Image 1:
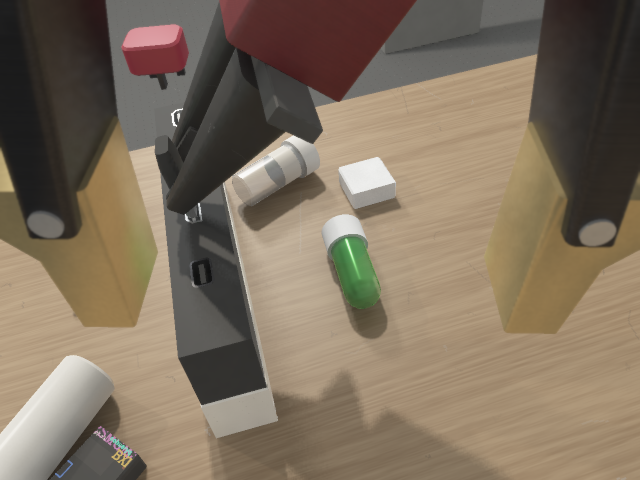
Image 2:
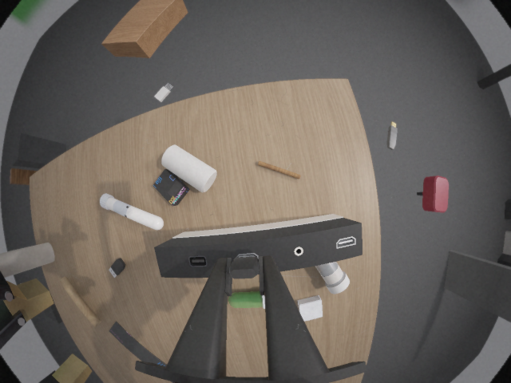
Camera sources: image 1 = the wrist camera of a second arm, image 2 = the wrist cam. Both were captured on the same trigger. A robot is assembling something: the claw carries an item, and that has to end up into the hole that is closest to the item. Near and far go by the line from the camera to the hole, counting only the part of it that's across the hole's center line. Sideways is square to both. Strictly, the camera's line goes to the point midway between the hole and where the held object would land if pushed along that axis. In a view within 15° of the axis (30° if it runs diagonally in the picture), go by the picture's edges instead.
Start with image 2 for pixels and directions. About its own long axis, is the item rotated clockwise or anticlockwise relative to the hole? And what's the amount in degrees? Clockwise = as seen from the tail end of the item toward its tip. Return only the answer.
clockwise, 3°
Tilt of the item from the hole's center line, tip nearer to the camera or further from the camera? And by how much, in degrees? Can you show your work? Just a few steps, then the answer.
If it were straight, the item would be seen about 20° from end-on
It's seen about 14° from end-on
Its tail end leans 20 - 14 = 6° nearer to the camera, so its tip points further from the camera
Answer: further, 6°
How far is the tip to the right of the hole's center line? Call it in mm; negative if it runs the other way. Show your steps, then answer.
Tip at (246, 258), hole at (246, 258)
Gap along the axis ≈ 1.4 mm
Pushed straight in, it lands at (246, 258)
Its miss has a component of 0.0 px to the left
Scale that way ≈ 1.43 px/mm
Offset = 0.0 / 1.43 = 0.0 mm
Answer: 0.0
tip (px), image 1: (191, 207)
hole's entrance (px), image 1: (192, 210)
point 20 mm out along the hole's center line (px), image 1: (180, 174)
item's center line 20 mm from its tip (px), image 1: (174, 172)
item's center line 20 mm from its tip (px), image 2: (244, 266)
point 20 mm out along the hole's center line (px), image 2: (244, 269)
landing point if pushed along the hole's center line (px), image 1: (192, 210)
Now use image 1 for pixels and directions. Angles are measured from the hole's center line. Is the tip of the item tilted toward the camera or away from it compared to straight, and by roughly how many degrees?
Toward the camera, 3°
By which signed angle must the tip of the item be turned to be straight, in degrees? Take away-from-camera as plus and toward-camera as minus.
+3°
